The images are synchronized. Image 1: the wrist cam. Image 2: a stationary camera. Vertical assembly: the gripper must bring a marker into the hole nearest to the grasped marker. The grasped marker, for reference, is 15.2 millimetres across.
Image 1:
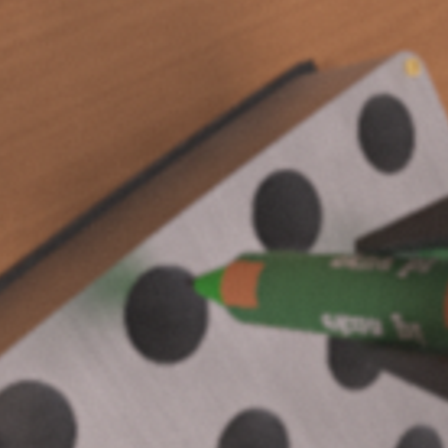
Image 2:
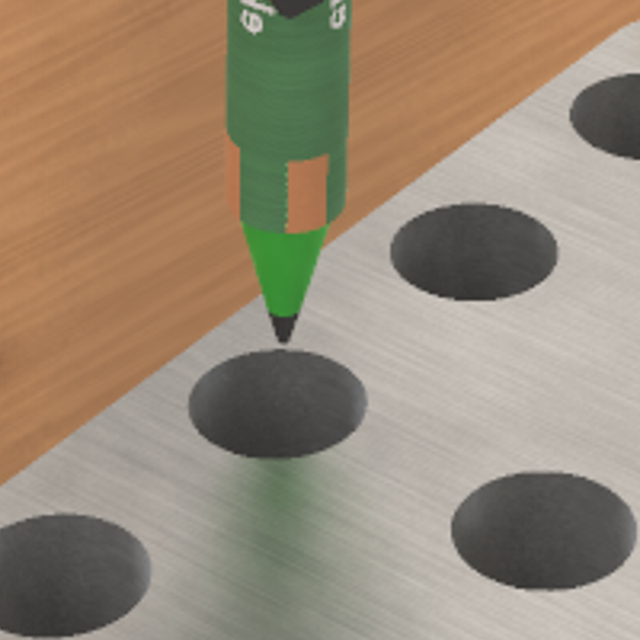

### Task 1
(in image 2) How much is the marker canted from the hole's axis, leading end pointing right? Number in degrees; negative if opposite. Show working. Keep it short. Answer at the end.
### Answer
Leading end at (283, 340)
30 mm back along its center line: (286, 153)
If it were straight, that would be at (278, 149)
The difference has a component of 8.5 px right
At about 7.99 px/mm, that's 8.5 / 7.99 = 1.1 mm
Its tail end leans asin(1.1 / 30) = 2° that way, so its leading end points left
Answer: -2

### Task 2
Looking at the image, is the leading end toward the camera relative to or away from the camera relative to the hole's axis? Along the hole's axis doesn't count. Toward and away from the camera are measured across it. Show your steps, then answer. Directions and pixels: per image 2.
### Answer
Image 2: leading end at (283, 340), hole at (277, 403)
Image 1: leading end at (188, 282), hole at (167, 314)
Let g be the gap along the axis, d the offset away from image 2's camera, and s the offset to the right in image 2
s ≈ 1.0 mm
In image 2 it looks 8.1 mm out along the axis: 0.79 g + 0.61 d = 8.1
In image 1 it looks -7.5 mm across the axis (down is positive): -0.99 d + 0.17 s = -7.5
Solving: g = 4.3 mm, d = 7.7 mm
Answer: away

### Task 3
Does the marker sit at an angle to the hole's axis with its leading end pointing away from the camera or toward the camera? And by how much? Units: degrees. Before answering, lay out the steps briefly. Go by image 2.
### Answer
If it were straight, the marker would be seen about 53° from end-on
It's seen about 52° from end-on
Its tail end leans 53 - 52 = 1° toward the camera, so its leading end points away from the camera
Answer: away, 1 degree
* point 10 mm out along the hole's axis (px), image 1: (191, 316)
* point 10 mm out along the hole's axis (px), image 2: (276, 341)
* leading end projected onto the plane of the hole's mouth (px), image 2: (284, 366)
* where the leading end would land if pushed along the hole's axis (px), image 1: (178, 282)
